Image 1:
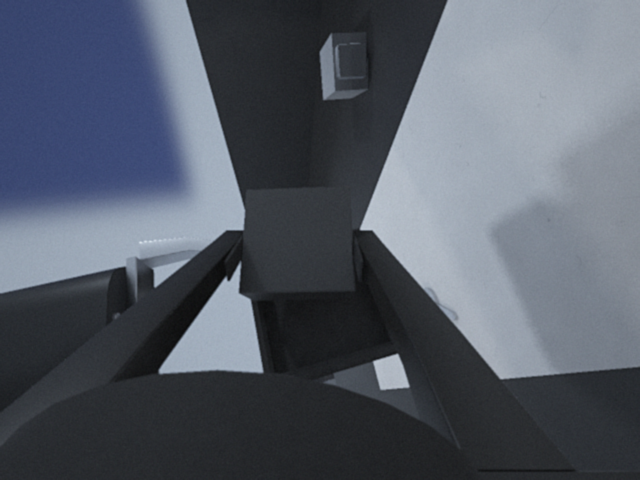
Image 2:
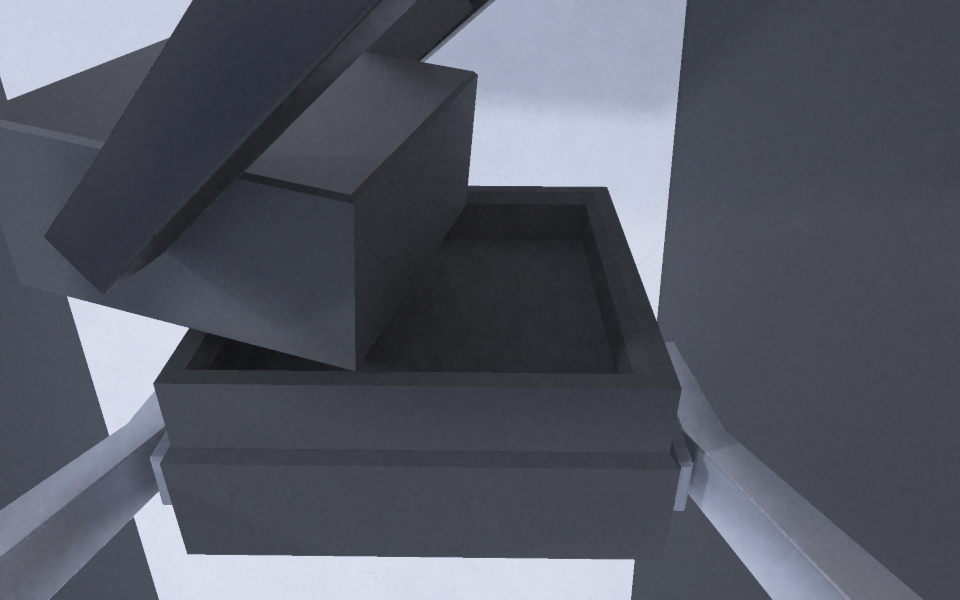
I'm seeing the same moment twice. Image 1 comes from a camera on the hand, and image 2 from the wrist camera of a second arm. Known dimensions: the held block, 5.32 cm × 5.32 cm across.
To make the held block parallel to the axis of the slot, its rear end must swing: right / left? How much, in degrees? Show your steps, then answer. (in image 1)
Leading end at (302, 252)
20 mm back along its center line: (298, 240)
If it were straight, that would be at (300, 237)
The difference has a component of 2.1 px left
At about 1.99 px/mm, that's 2.1 / 1.99 = 1.1 mm
Its rear end leans asin(1.1 / 20) = 3° that way, so its leading end points right
=> right, 3°
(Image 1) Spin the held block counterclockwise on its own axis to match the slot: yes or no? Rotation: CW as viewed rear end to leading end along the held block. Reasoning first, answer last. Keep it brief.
Across its leading end, its midline runs from (257, 253) to (348, 251)
Matched to the slot, that would run from (258, 264) to (346, 240)
So it's rolled about 15° clockwise
=> yes
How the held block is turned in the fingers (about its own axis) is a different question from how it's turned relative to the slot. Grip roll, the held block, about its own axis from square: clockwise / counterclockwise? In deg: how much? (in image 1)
counterclockwise, 1°
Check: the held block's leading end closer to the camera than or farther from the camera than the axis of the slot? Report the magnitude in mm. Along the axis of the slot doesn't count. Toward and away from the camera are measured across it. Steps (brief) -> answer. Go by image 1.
Image 1: leading end at (302, 252), slot at (318, 299)
Image 2: leading end at (274, 242), slot at (434, 261)
Let g be the gap along the axis, d the offset away from image 1's camera, and s the offset to the right in image 1
s ≈ -5.5 mm
In image 1 it looks 26.6 mm out along the axis: 0.24 g + 0.97 d + 0.07 s = 26.6
In image 2 it looks 4.2 mm out along the axis: 0.88 g + 0.1 d + 0.46 s = 4.2
Solving: g = 4.6 mm, d = 26.7 mm
=> farther, 26.7 mm
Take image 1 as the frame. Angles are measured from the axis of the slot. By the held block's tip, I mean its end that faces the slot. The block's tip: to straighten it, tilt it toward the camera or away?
Toward, by 6°.
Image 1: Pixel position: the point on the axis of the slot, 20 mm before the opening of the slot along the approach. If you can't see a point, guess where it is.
(317, 289)
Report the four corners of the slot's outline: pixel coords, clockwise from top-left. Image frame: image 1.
(253, 262), (354, 237), (391, 340), (274, 375)
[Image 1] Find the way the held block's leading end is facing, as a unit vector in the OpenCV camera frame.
[0.05, 0.33, 0.94]
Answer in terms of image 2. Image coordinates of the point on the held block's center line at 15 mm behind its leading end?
(267, 161)
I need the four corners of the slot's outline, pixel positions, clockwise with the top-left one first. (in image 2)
(300, 193), (586, 195), (636, 365), (204, 361)
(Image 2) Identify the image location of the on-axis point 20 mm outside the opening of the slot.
(430, 152)
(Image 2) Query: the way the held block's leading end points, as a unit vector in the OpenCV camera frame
[-0.09, 0.82, 0.57]
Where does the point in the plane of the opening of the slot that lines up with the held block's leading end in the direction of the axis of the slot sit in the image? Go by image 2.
(277, 264)
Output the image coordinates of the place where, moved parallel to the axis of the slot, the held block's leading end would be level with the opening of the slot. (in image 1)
(303, 255)
